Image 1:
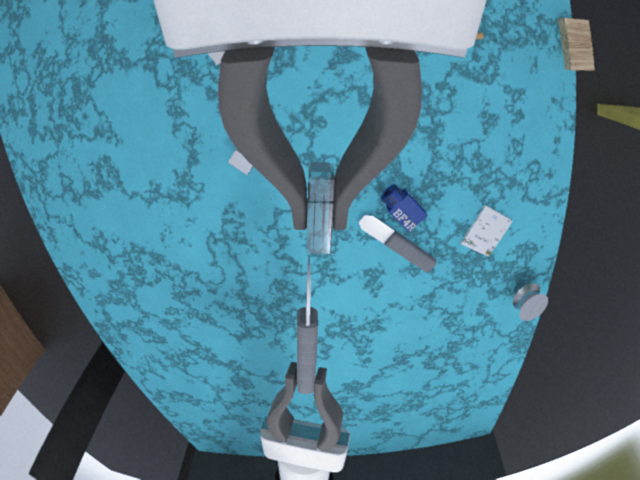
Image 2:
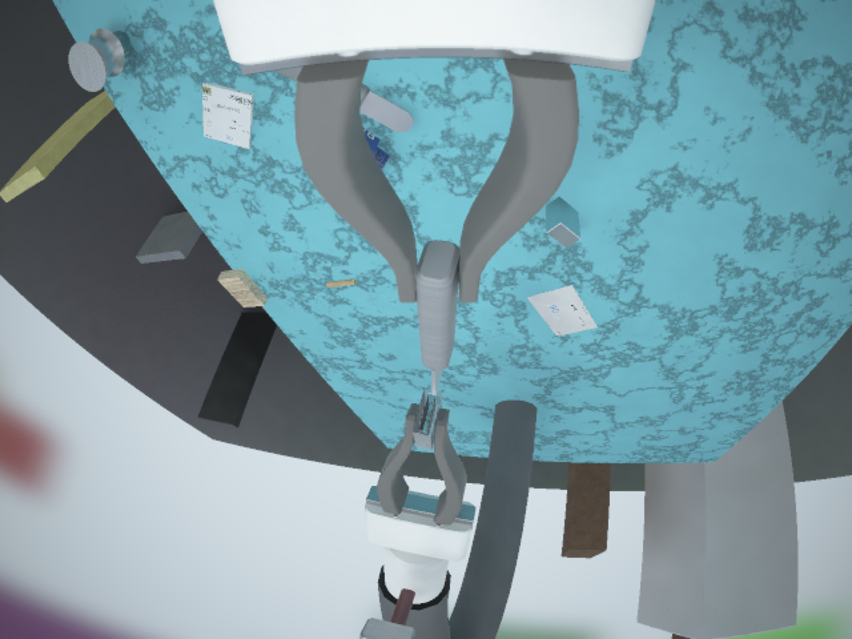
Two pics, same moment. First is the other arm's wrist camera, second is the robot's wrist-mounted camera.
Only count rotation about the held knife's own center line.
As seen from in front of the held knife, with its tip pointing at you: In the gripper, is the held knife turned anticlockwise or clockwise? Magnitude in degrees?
13.5 degrees anticlockwise

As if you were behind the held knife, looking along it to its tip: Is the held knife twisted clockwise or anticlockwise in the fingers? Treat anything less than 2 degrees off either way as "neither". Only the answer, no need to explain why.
Clockwise

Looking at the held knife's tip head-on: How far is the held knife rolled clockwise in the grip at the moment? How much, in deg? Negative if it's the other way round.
-13.5
